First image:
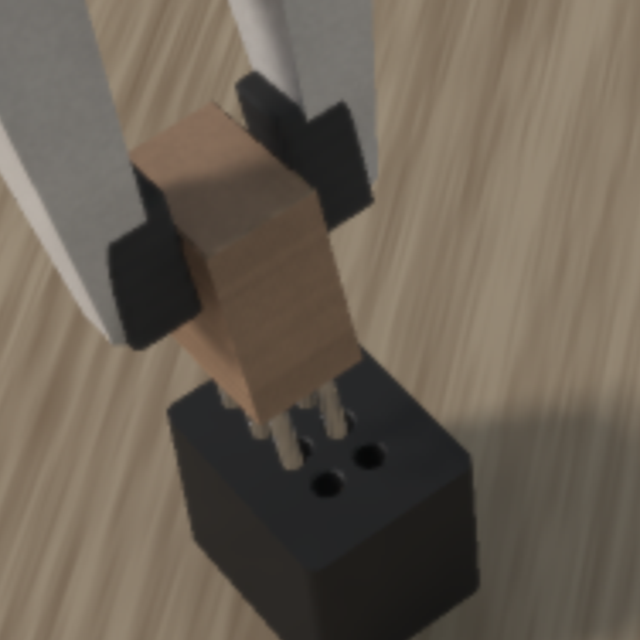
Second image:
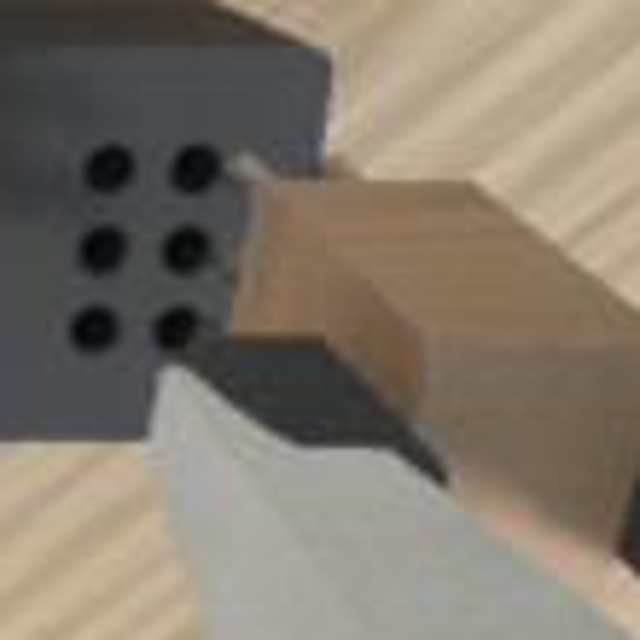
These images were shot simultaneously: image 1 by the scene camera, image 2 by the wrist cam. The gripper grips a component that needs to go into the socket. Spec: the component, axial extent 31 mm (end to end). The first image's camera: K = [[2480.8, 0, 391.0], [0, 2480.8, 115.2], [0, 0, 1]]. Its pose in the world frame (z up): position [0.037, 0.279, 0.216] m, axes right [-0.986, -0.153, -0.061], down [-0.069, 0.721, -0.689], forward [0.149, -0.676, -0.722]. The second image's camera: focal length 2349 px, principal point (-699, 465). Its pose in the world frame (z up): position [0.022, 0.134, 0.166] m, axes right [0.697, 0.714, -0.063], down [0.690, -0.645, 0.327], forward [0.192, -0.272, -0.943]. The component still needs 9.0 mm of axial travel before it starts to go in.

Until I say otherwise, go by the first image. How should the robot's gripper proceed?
Swing the component's back end 6° right and 5° towards the camera, pivoting on its tip. Move the component 2.8 mm right and 3.9 mm away from the camera. Then guide it straight in.
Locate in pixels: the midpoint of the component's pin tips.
(284, 415)
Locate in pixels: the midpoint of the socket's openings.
(317, 435)
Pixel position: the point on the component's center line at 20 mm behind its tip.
(238, 267)
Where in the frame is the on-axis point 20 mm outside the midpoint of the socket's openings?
(299, 304)
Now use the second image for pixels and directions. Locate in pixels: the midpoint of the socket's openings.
(144, 250)
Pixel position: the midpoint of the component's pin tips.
(267, 254)
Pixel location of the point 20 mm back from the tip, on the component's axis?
(410, 400)
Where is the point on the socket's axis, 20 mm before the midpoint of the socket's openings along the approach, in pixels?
(247, 340)
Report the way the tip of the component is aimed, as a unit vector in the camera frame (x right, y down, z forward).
[0.01, -0.45, 0.90]
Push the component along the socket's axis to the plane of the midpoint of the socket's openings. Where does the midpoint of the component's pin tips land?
(220, 219)
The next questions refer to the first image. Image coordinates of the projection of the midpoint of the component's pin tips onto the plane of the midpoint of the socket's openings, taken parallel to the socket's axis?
(293, 472)
